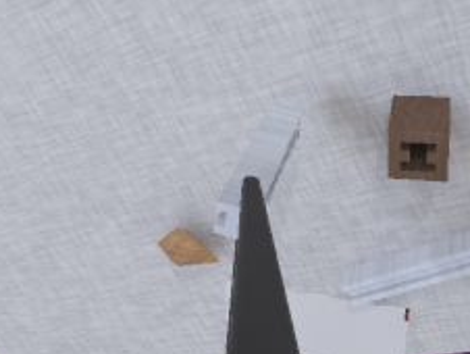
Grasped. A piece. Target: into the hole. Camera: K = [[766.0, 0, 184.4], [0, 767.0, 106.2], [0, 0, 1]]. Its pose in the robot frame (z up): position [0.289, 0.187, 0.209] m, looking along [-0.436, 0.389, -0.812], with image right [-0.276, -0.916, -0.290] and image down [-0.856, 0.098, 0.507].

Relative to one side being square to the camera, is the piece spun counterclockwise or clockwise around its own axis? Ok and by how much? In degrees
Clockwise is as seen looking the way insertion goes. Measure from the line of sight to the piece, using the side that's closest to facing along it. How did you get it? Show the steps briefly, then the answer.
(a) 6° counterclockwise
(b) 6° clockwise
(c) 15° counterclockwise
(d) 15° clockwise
Across its tip, its midline runs from (270, 114) to (301, 122)
Square to the camera, that would run from (271, 111) to (300, 125)
So it's rolled about 15° counterclockwise
Answer: c
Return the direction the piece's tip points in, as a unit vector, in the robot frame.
[-0.06, -0.04, -1.00]
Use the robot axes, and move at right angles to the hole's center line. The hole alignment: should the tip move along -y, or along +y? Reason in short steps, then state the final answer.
Move right ≈ 40.2 mm, along [-0.34, -0.94, 0.00]
Move farther from the camera ≈ 8.2 mm, along [-0.94, 0.34, 0.00]
y: 40.2 × -0.94 + 8.2 × 0.34 = -35.0 mm
Answer: -y
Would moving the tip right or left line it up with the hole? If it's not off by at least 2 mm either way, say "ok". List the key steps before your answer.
Tip at (286, 118), hole at (417, 157)
Gap along the axis ≈ 6.6 mm
Pushed straight in, it lands at (289, 107)
Its miss has a component of 135.4 px left
Scale that way ≈ 3.37 px/mm
Offset = 135.4 / 3.37 = 40.2 mm
Answer: Right
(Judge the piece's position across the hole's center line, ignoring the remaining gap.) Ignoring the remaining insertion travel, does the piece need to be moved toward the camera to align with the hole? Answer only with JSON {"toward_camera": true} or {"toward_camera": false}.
{"toward_camera": false}
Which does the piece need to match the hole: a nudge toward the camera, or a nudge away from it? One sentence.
It needs a nudge away from the camera.
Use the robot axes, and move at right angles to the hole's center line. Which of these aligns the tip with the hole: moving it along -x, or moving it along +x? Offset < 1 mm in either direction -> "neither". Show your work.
Move right ≈ 40.2 mm, along [-0.34, -0.94, 0.00]
Move farther from the camera ≈ 8.2 mm, along [-0.94, 0.34, 0.00]
x: 40.2 × -0.34 + 8.2 × -0.94 = -21.4 mm
Answer: -x
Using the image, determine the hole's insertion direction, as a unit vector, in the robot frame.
[0.00, 0.00, -1.00]
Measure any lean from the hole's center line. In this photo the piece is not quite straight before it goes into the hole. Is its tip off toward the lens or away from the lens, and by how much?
Away from the lens, 3°
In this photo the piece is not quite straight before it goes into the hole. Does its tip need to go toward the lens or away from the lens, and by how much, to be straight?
Toward the lens, 3°
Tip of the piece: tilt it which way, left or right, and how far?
3° to the left
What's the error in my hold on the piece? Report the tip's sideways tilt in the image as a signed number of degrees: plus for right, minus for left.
3°
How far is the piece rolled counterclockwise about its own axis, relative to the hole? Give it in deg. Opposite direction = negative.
-11
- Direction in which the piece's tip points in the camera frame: [0.34, -0.46, 0.82]
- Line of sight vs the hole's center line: 34°
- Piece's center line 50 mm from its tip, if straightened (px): (248, 224)
